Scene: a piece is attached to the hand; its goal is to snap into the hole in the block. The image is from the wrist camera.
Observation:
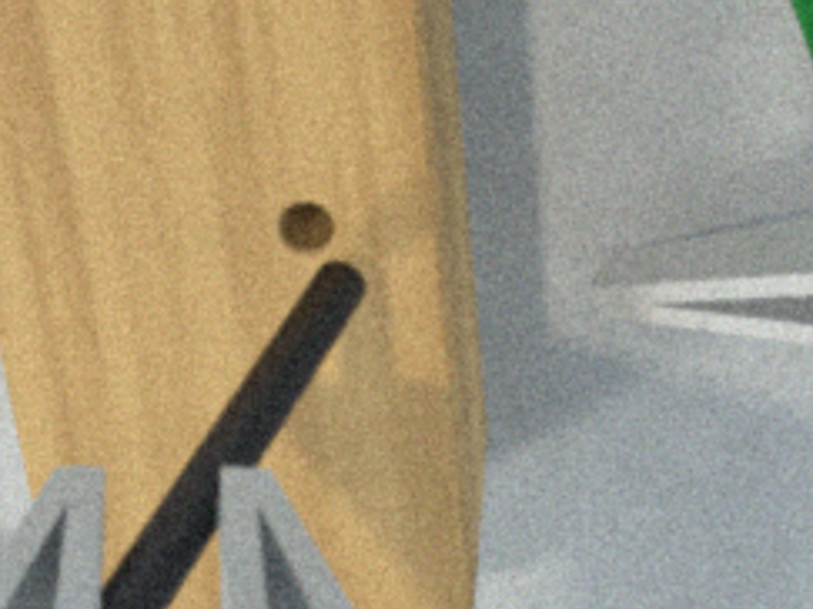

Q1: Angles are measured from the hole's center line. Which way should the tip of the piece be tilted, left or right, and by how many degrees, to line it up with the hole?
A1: Left, 13.1 degrees

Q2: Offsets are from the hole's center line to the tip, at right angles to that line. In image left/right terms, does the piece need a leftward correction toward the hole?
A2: Yes

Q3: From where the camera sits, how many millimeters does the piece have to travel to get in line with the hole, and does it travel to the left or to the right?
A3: 4.3 mm, to the left

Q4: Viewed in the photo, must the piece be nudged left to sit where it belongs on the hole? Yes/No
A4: Yes

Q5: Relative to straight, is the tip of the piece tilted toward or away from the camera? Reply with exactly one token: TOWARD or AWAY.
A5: TOWARD

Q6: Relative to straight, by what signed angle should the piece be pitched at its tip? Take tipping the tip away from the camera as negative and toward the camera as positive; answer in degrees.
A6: -10.0°

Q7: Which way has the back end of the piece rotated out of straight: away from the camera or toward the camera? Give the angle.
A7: Away from the camera, 10.0°

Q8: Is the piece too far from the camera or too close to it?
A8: Too far from the camera, by 2.2 mm.
